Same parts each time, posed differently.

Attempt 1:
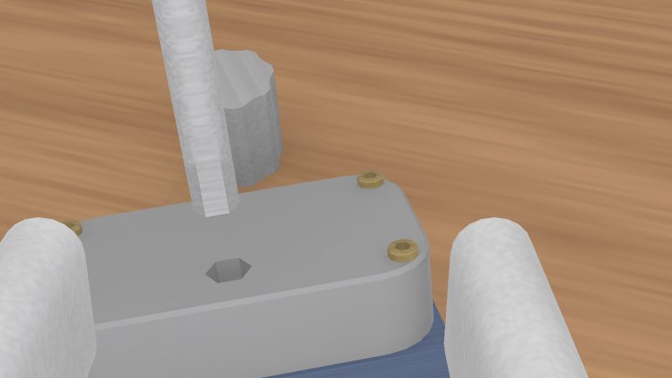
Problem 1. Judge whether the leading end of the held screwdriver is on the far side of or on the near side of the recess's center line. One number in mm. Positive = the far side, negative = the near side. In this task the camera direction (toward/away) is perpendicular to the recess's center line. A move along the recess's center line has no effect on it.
0.0
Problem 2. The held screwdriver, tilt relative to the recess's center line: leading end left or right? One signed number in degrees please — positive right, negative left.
0
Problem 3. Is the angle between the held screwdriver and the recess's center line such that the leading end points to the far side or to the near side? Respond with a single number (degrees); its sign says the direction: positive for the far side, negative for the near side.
0

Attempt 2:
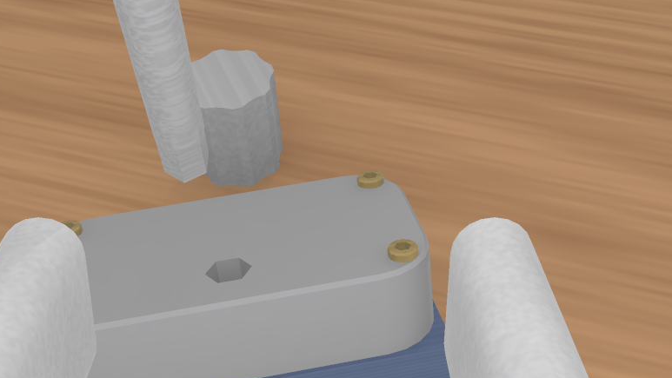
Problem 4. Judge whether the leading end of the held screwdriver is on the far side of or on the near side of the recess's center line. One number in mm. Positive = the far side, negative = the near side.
-0.1
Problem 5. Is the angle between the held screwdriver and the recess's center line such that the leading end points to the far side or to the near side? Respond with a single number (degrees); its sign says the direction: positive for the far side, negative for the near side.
34

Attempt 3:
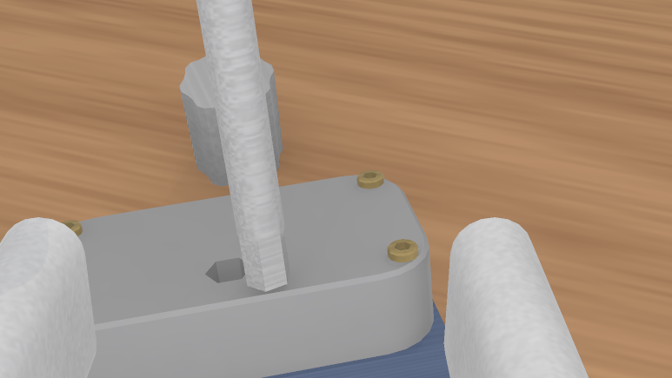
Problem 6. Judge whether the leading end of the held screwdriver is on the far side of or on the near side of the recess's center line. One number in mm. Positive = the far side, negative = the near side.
-5.9
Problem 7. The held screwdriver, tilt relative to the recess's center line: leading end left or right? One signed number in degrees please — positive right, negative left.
0
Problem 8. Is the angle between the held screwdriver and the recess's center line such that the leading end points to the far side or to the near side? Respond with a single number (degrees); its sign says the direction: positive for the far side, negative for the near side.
1

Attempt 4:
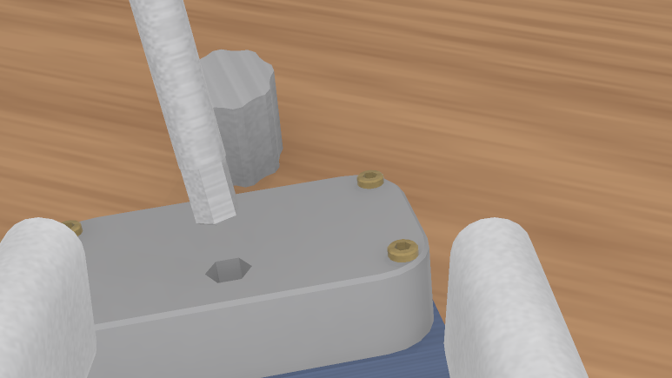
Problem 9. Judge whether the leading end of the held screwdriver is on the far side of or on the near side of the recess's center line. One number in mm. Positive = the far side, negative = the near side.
-2.2
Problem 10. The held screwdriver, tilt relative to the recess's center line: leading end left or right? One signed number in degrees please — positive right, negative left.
5
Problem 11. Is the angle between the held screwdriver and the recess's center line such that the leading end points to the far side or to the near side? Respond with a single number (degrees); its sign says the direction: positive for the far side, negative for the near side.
-7

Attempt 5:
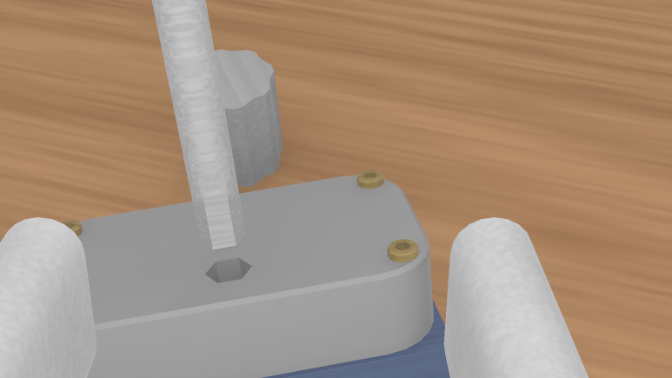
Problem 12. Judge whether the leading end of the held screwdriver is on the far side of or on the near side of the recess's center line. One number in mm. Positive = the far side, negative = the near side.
0.0
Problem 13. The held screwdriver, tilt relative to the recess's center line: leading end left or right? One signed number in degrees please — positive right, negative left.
0
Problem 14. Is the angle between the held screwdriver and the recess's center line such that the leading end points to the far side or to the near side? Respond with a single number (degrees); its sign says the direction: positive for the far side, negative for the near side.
0

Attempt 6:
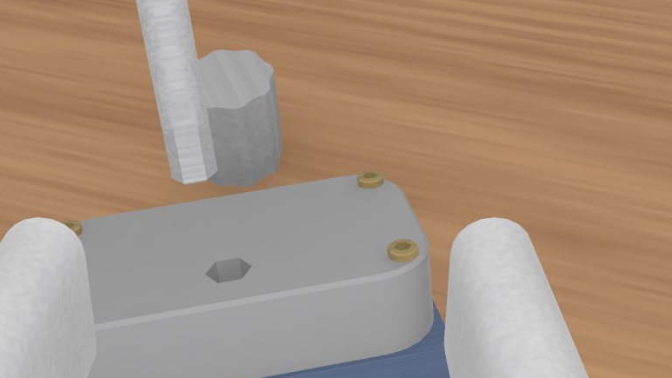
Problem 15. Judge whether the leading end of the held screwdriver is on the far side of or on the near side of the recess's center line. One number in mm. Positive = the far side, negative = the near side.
5.4
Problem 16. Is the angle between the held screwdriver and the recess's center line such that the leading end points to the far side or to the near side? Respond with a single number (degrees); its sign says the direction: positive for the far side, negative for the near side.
-3

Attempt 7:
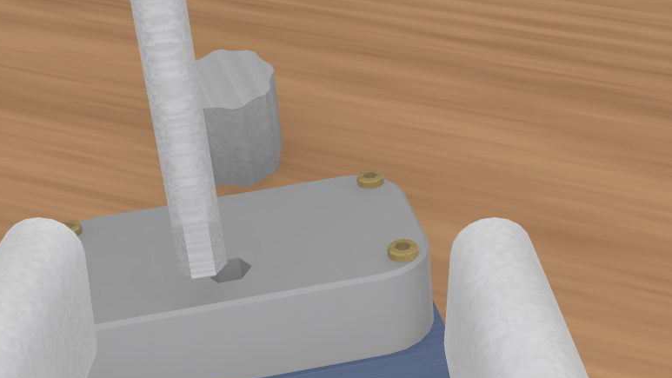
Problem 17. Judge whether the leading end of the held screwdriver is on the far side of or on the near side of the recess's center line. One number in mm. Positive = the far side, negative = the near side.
-6.2
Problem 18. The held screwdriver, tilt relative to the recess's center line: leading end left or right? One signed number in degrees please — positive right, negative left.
-1
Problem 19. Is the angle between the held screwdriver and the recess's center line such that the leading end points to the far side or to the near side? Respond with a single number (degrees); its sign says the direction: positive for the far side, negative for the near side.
-2

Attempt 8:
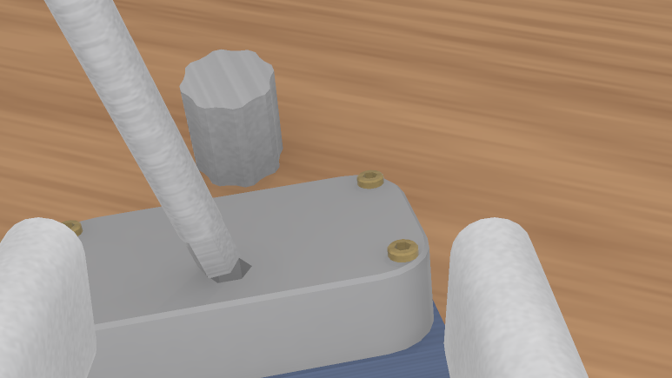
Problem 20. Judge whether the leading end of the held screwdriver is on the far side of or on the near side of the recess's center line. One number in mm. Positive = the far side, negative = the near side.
0.9
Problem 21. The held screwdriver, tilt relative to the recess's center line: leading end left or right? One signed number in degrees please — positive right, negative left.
12
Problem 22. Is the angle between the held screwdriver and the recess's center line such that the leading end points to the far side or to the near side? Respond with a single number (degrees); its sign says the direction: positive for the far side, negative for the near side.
17
